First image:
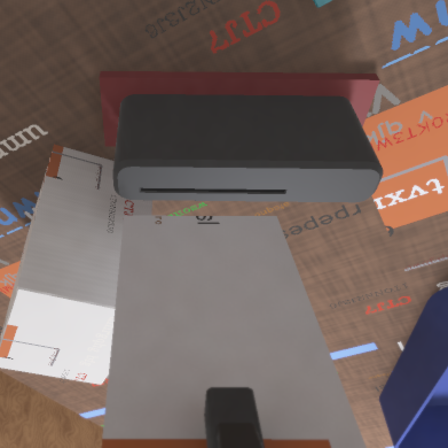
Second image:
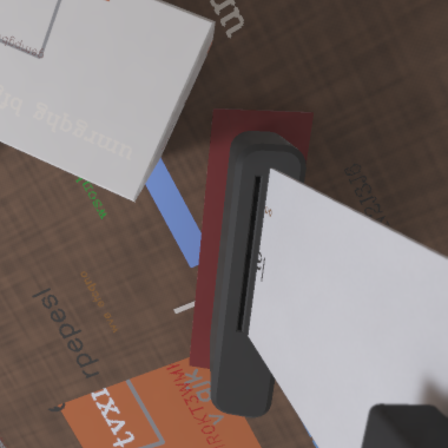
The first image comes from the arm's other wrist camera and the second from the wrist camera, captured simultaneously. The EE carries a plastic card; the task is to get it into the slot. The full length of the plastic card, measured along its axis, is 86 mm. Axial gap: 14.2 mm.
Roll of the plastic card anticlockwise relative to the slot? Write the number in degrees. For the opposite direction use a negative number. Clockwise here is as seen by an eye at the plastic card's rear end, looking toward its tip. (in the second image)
0
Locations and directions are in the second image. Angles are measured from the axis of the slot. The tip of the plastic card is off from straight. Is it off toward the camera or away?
toward
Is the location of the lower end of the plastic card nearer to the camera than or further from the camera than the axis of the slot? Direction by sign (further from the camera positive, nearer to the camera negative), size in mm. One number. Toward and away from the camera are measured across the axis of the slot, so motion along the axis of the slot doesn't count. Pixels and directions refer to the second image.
-4.7
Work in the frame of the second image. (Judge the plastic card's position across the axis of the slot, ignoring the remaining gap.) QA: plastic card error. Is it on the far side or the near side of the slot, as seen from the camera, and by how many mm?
Near side, 4.7 mm
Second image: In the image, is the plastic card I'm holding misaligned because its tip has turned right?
No
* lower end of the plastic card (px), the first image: (200, 216)
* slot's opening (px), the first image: (212, 191)
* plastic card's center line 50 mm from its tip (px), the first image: (215, 324)
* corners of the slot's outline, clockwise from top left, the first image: (142, 189), (283, 190), (282, 193), (142, 191)
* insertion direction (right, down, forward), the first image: [0.01, -0.68, 0.73]
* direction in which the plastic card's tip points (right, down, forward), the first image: [0.00, -0.49, 0.87]
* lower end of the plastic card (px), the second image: (260, 256)
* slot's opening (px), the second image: (248, 257)
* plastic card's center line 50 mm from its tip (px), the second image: (344, 343)
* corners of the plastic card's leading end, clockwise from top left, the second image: (269, 172), (272, 172), (251, 331), (248, 331)
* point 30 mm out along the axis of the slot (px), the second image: (257, 293)
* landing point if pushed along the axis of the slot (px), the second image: (255, 241)
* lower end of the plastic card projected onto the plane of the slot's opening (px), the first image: (198, 188)
